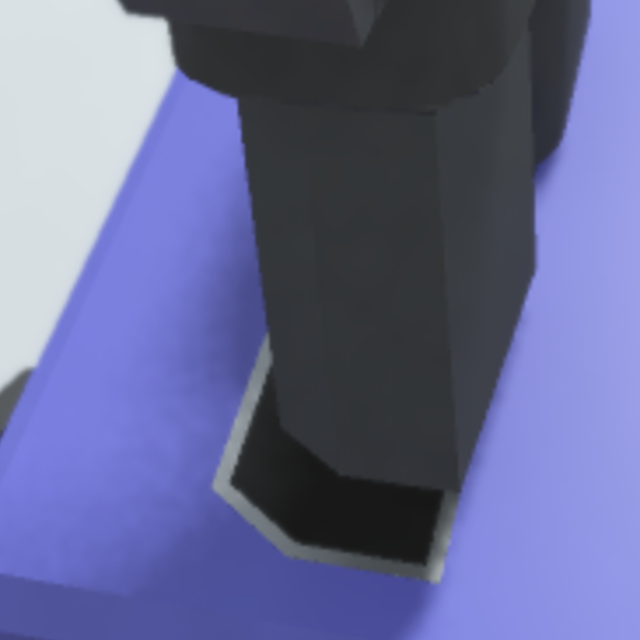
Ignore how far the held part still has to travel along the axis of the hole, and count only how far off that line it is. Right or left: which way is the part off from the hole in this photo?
It's off to the right.
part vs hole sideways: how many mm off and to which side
2.0 mm, right
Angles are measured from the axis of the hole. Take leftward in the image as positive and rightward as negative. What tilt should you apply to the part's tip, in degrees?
2°
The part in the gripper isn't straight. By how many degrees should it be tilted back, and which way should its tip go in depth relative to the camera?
9°, tip away from the camera
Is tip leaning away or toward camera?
toward
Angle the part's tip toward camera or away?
away
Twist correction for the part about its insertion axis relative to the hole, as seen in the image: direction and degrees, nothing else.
counterclockwise 3°
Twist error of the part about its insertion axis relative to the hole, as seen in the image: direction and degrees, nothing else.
clockwise 3°
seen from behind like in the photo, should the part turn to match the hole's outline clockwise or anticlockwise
anticlockwise
